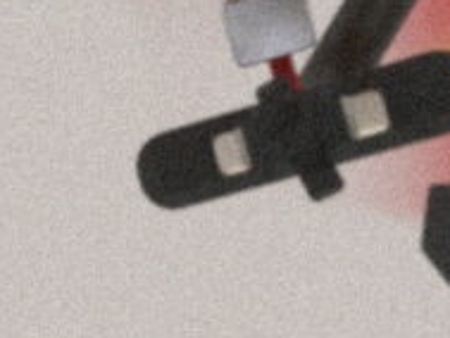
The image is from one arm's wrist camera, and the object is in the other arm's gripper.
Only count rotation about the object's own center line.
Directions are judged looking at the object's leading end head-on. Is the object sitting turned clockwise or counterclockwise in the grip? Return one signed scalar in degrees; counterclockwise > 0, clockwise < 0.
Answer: 12

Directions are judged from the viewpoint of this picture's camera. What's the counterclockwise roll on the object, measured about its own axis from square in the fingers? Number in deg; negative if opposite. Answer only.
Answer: 12
